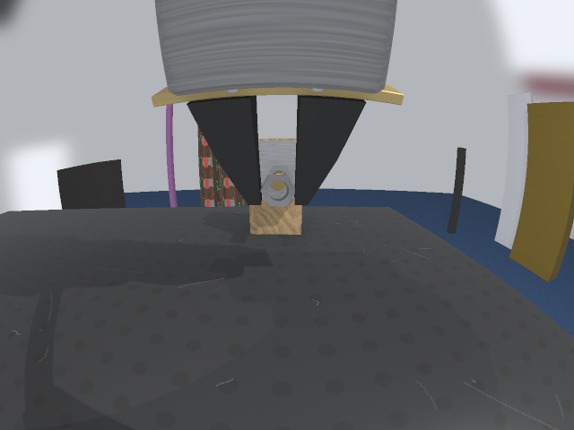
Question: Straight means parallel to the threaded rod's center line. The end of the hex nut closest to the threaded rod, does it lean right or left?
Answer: It leans left.
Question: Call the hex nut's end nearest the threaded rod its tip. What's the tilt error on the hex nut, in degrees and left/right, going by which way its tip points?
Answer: 8° left
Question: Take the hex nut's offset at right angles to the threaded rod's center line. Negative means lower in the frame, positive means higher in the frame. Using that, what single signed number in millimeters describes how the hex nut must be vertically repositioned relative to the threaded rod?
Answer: +3.3 mm
